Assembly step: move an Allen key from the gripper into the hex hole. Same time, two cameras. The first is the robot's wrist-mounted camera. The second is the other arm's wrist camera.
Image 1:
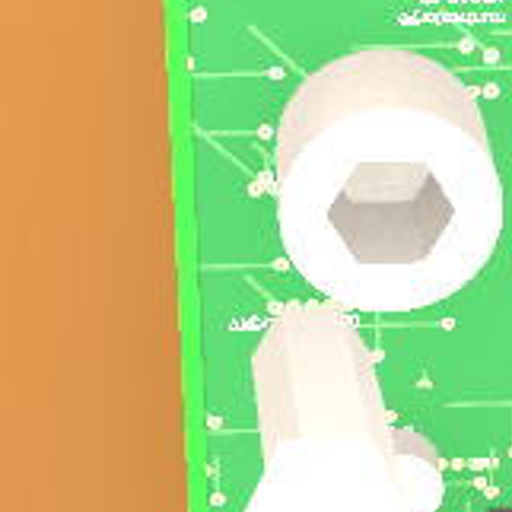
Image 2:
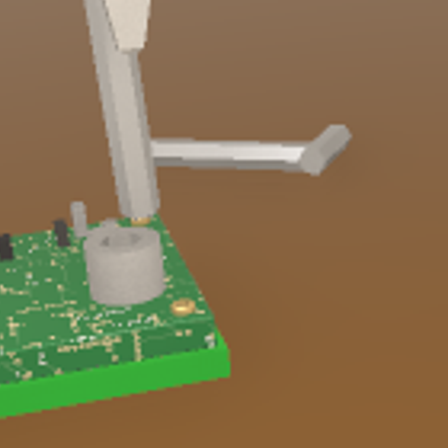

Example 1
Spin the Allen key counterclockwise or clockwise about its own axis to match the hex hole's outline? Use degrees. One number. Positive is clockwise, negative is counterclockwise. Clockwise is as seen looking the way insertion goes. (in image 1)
0
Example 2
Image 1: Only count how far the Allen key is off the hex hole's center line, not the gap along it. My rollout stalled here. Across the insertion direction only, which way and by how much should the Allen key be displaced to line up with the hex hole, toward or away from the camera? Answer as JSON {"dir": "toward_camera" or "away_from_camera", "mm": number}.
{"dir": "toward_camera", "mm": 10.2}
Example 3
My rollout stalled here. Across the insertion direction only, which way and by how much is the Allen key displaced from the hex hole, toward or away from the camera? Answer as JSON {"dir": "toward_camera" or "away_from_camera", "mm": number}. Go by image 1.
{"dir": "away_from_camera", "mm": 10.2}
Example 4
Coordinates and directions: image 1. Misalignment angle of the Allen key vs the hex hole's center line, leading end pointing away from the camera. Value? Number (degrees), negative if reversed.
5
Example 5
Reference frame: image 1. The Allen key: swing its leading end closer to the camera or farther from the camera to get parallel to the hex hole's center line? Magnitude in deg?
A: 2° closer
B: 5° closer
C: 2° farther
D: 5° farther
B
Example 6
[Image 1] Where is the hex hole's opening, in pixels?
[390, 212]
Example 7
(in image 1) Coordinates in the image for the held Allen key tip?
[310, 352]
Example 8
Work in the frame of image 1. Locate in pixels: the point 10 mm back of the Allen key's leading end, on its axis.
[320, 408]
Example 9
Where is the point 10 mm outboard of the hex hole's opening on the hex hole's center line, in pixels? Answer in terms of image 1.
[400, 274]
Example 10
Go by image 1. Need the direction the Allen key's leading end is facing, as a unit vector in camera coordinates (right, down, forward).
[-0.08, -0.38, 0.92]
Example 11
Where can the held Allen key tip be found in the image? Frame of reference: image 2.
[141, 212]
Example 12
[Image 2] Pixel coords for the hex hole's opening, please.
[121, 240]
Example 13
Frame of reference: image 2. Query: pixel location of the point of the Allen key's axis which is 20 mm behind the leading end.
[127, 129]
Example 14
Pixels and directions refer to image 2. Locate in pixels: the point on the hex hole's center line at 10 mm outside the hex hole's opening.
[115, 196]
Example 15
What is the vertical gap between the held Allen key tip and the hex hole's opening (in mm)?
1.9
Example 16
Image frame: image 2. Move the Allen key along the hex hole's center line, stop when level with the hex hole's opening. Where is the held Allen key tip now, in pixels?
[142, 220]
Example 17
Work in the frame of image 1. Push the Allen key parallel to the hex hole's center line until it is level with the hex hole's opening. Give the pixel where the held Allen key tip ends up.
[309, 340]
